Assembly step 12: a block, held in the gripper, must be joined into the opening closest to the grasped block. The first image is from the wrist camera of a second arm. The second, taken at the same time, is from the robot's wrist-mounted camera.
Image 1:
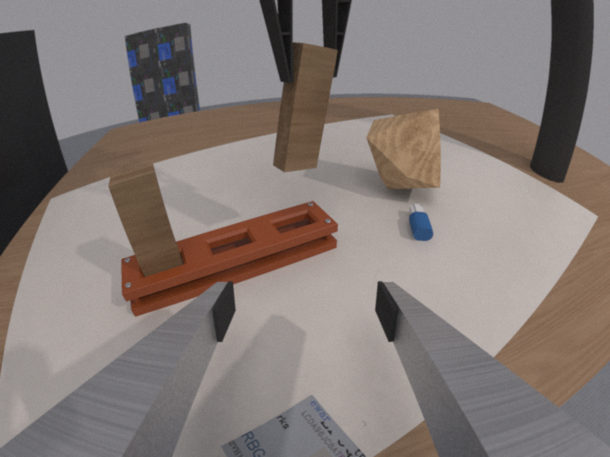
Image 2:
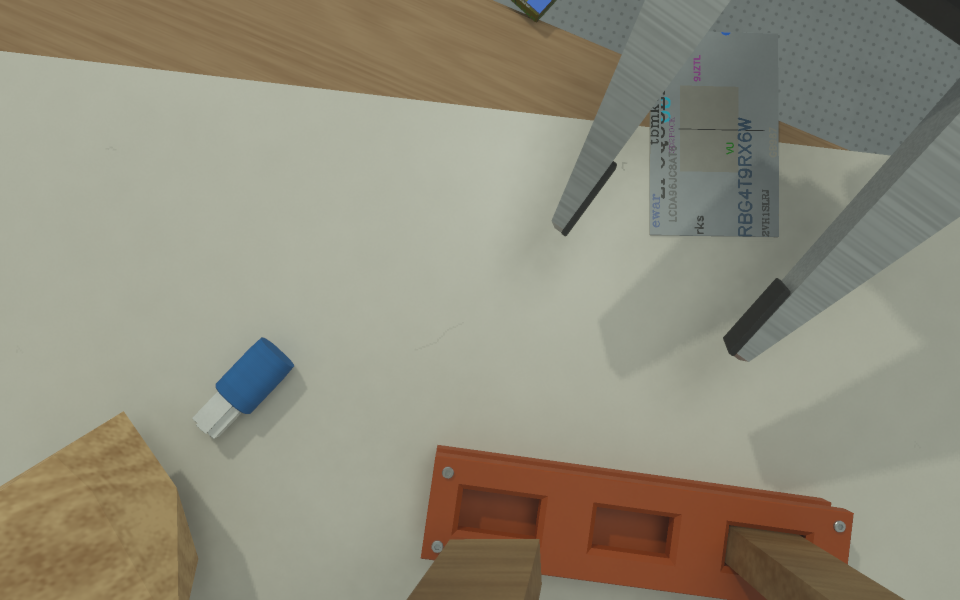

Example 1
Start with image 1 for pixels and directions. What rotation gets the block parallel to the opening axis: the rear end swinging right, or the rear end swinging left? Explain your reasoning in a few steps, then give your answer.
Leading end at [295, 166]
50 mm back along its center line: [306, 95]
If it were straight, that would be at [292, 95]
The difference has a component of 13.8 px right
At about 1.59 px/mm, that's 13.8 / 1.59 = 8.7 mm
Its rear end leans asin(8.7 / 50) = 10° that way, so its leading end points left
Answer: left
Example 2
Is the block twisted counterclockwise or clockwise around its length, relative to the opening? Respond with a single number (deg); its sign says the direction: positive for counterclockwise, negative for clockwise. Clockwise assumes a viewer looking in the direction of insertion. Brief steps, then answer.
Across its leading end, its midline runs from [278, 169] to [310, 164]
Matched to the opening, that would run from [276, 167] to [312, 166]
So it's rolled about 11° counterclockwise
Answer: 11
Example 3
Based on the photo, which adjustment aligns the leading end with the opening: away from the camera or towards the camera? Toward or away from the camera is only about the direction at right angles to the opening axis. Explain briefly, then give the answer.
Image 1: leading end at [295, 166], opening at [294, 220]
Image 2: leading end at [495, 561], opening at [499, 516]
Let g be the gap along the axis, d the offset away from image 1's camera, and s the offset to the right in image 1
s ≈ 2.1 mm
In image 1 it looks 37.2 mm out along the axis: 0.82 g + 0.57 d = 37.2
In image 2 it looks -4.3 mm across the axis (right is positive): -0.71 d - 0.7 s = -4.3
Solving: g = 42.6 mm, d = 4.0 mm
Answer: towards
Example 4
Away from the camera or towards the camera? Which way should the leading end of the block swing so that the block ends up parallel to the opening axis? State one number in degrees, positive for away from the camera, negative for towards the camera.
4
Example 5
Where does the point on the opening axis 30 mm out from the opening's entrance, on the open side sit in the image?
[292, 185]
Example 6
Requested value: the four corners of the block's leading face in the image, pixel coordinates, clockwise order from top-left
[272, 165], [304, 161], [316, 168], [284, 172]
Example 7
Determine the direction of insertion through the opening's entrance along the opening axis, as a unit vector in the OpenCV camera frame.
[0.02, 0.81, 0.59]
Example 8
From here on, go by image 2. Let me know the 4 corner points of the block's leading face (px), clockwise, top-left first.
[450, 538], [539, 538], [541, 584], [452, 583]
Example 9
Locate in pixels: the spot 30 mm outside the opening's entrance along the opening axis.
[505, 541]
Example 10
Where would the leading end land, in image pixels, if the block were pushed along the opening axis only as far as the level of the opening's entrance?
[489, 522]
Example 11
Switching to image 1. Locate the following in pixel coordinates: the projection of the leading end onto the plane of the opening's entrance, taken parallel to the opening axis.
[297, 217]
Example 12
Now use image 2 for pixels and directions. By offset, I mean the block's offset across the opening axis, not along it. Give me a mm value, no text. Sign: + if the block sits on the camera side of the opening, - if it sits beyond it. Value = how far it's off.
-1.4
